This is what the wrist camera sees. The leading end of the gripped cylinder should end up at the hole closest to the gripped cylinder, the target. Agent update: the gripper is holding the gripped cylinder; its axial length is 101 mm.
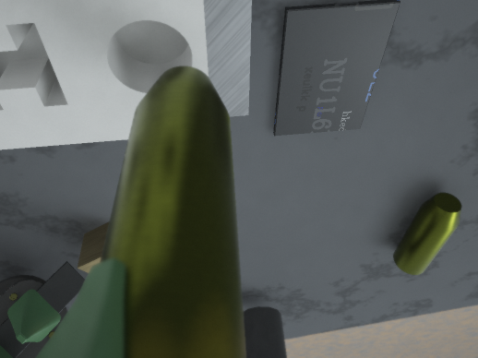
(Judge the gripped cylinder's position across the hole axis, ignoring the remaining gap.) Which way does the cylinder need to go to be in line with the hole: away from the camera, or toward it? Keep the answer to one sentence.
It needs to go toward the camera.

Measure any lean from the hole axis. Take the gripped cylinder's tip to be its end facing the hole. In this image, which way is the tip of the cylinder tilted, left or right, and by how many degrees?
Right, 3 degrees

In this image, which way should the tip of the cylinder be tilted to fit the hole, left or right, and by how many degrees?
Left, 3 degrees

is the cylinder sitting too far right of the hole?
yes

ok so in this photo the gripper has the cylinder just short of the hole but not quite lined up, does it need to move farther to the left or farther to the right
farther to the left

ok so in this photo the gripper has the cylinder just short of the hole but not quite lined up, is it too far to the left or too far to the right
too far to the right
